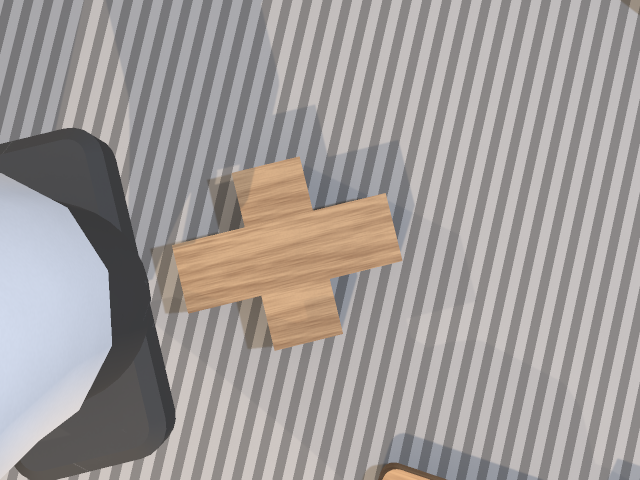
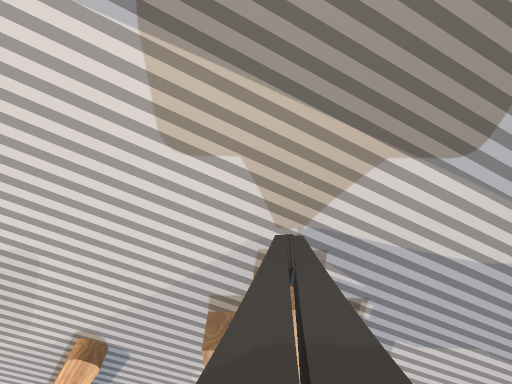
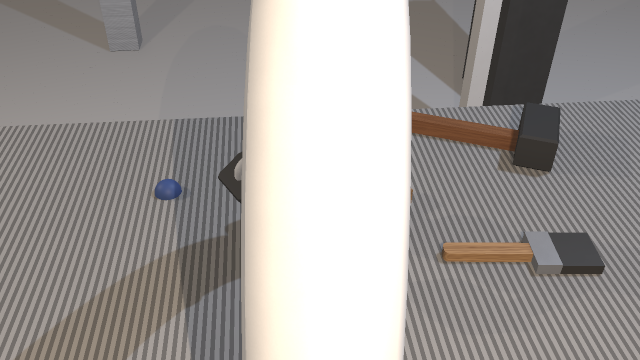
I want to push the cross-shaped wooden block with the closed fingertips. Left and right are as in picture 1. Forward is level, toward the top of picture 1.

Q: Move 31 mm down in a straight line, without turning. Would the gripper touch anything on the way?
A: Yes.
